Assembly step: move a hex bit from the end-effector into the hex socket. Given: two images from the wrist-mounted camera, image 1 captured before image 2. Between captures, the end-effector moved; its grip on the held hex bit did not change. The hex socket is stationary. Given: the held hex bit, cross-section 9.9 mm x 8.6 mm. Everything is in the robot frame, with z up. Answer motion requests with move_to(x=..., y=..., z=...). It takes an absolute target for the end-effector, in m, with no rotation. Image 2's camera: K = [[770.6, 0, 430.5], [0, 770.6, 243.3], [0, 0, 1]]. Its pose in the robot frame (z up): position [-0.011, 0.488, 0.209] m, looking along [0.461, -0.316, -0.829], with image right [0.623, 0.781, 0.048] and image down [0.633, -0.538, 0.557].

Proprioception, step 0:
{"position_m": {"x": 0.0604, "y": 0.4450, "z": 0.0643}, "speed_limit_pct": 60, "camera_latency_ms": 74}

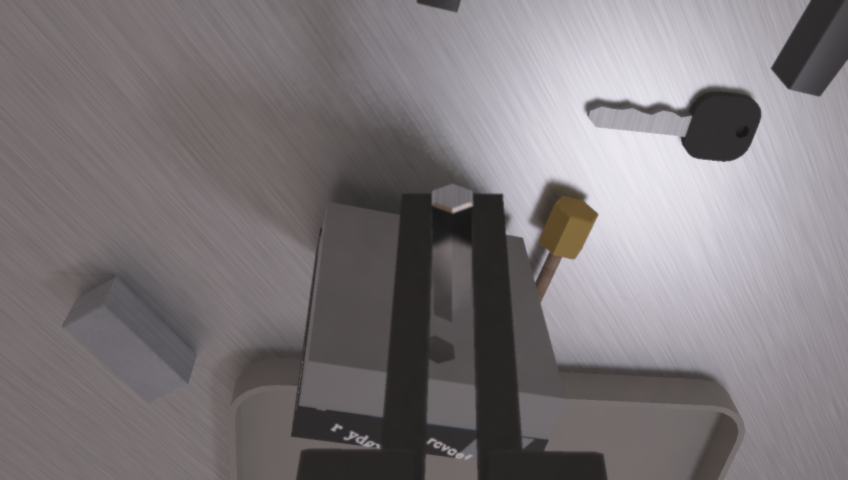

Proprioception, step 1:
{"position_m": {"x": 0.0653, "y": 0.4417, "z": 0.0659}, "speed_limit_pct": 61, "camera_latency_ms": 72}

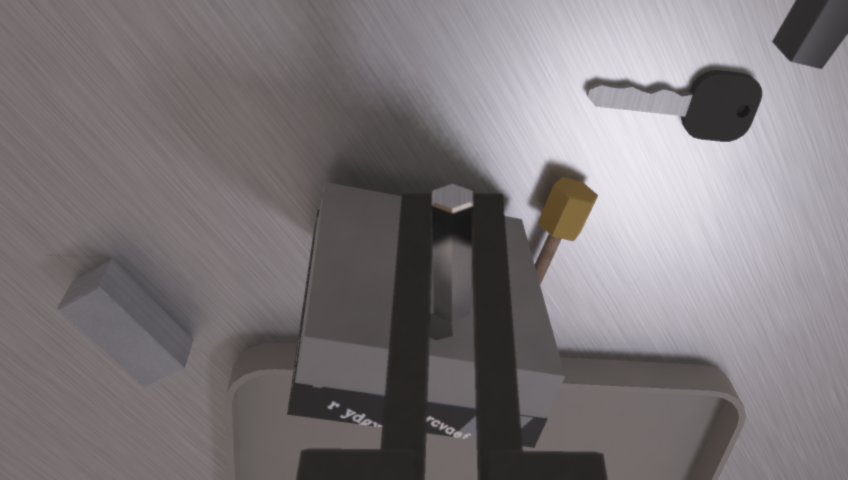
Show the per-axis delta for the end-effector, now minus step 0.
{"x": 0.0049, "y": -0.0033, "z": 0.0016}
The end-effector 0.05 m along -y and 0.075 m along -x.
move_to(x=-0.0097, y=0.3917, z=0.0659)
